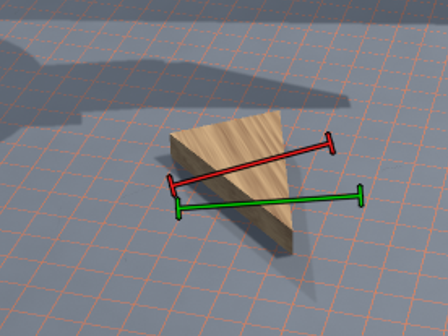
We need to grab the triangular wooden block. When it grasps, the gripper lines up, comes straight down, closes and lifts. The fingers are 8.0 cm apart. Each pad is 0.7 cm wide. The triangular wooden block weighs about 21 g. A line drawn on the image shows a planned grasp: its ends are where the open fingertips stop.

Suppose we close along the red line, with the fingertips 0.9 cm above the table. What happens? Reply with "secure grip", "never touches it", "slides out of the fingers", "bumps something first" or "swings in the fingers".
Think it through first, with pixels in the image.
Open fingertips: (171, 185) and (330, 143)
Way in: clear.
The fingers overlap it by 0.5 cm from their tips.
Width at the pads: 3.8 cm
Once gripped, the pads press on it about 15° from head-on.
Weight: about 21 g
Center of mass: (246, 167), 0.1 cm horizontally from the middle of where it's gripped
The pads can hold that.
Answer: secure grip
